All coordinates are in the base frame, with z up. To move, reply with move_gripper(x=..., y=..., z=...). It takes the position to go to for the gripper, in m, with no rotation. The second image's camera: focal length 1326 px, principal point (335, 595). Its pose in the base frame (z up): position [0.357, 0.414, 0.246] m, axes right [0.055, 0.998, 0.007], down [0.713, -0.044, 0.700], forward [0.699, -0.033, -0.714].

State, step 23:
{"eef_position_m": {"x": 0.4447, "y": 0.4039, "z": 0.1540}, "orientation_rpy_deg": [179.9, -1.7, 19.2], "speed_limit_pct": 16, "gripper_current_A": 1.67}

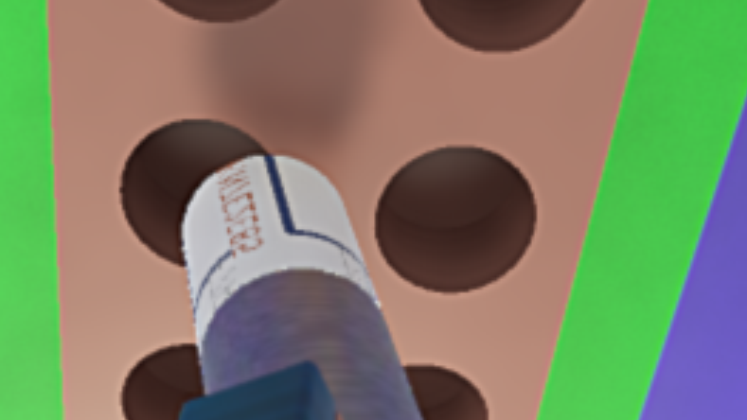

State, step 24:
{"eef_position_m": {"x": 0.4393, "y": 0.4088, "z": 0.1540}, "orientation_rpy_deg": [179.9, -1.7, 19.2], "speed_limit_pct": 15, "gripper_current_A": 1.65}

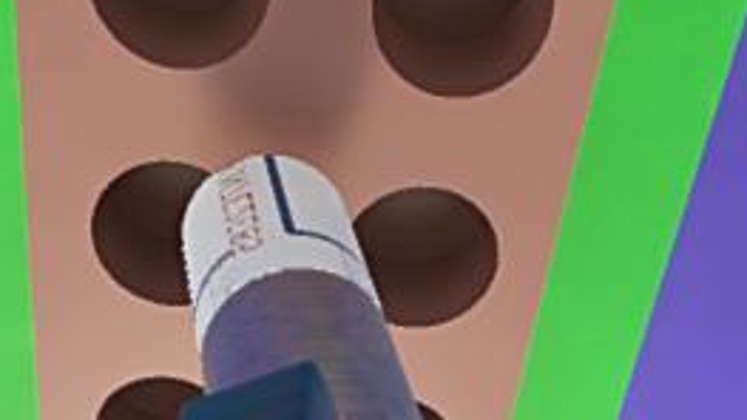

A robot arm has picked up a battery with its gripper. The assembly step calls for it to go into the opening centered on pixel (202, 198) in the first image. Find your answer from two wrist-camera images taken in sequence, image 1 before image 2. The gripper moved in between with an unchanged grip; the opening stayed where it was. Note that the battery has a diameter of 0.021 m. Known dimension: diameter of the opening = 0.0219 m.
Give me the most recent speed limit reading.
15%
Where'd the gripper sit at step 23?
{"x": 0.4447, "y": 0.4039, "z": 0.1540}
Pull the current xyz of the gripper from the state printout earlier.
{"x": 0.4393, "y": 0.4088, "z": 0.1540}
